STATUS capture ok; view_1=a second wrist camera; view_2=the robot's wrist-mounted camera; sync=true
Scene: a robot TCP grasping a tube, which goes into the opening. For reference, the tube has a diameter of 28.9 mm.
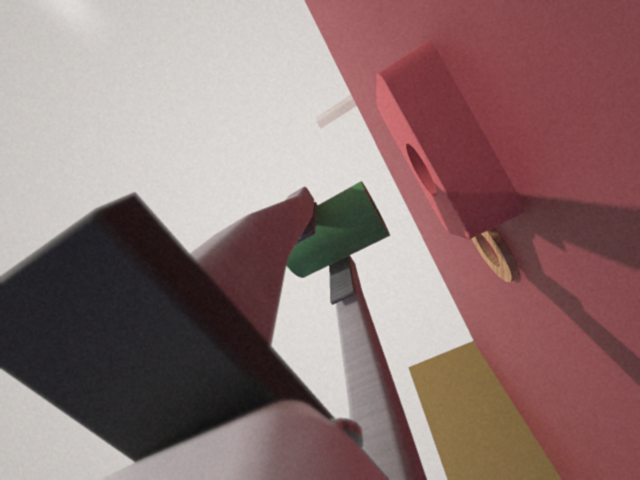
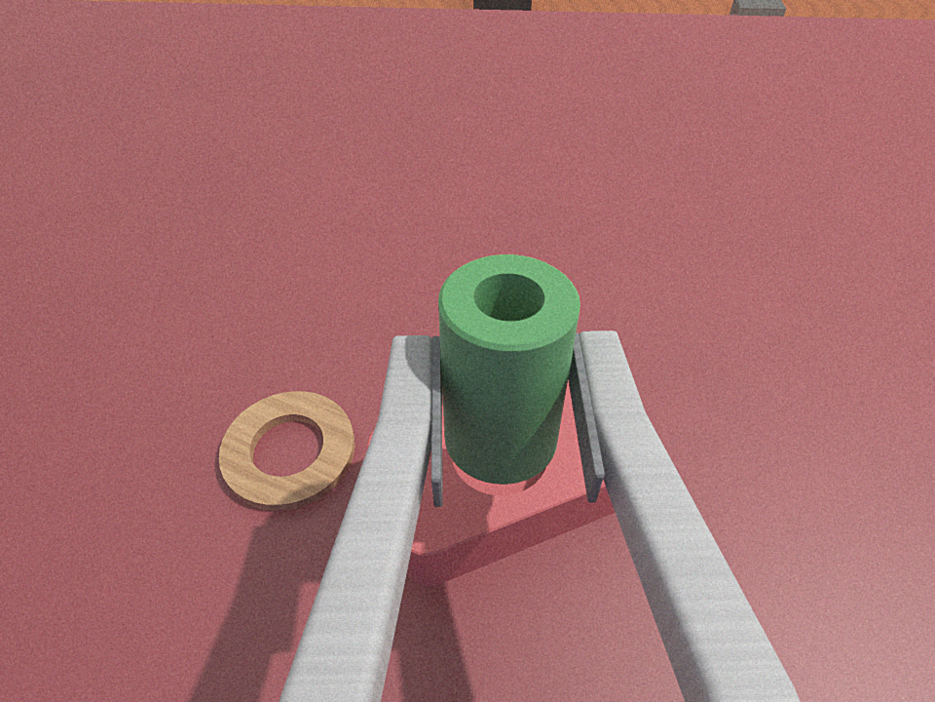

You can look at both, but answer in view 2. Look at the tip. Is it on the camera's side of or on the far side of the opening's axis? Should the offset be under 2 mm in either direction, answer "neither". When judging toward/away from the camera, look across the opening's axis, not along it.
camera's side

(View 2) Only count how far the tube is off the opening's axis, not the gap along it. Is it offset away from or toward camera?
Toward

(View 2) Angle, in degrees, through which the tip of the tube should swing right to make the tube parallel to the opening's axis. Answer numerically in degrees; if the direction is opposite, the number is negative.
0

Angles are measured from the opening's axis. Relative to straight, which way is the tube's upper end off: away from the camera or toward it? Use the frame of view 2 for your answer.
Its upper end is off away from the camera.
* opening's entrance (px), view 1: (420, 170)
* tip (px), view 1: (375, 208)
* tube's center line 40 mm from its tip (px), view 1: (303, 245)
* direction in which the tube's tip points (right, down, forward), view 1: [0.86, -0.45, -0.25]
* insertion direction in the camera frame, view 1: [0.86, -0.47, -0.21]
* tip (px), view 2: (500, 435)
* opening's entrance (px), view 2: (499, 451)
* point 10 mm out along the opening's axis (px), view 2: (501, 433)
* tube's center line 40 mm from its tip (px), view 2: (507, 323)
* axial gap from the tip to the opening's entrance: 27 mm
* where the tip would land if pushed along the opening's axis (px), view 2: (497, 487)
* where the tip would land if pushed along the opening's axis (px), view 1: (430, 178)

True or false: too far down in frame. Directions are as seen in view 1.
True

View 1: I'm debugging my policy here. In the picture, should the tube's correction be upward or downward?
Upward
